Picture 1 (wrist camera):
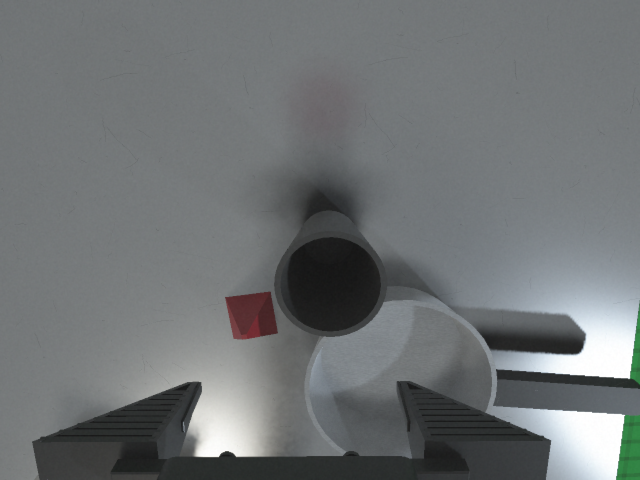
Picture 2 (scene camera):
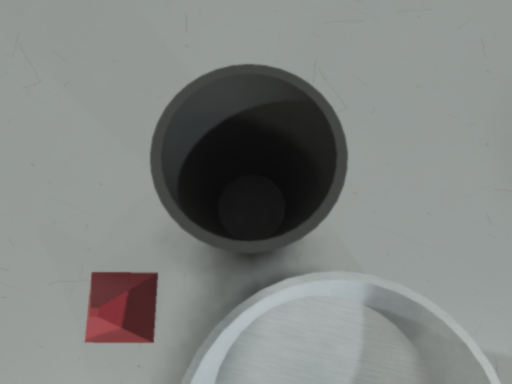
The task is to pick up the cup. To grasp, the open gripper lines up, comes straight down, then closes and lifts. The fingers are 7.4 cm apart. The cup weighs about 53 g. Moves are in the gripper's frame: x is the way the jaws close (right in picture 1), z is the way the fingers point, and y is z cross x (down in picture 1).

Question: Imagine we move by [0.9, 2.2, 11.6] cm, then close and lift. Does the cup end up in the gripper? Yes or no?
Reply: No

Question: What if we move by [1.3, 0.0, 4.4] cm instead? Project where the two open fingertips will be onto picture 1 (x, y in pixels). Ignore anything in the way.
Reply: [253, 333] and [410, 333]

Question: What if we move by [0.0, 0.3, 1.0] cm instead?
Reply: [209, 380] and [393, 380]

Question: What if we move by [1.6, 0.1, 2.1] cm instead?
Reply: [251, 361] and [425, 360]

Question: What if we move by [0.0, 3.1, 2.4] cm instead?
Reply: [220, 417] and [386, 417]

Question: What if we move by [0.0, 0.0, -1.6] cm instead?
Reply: [190, 411] and [403, 411]

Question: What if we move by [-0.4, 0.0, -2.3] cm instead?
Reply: [175, 424] and [395, 423]

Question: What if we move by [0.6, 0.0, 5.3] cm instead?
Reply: [239, 325] and [391, 325]

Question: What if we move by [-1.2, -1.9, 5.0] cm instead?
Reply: [199, 291] and [355, 291]
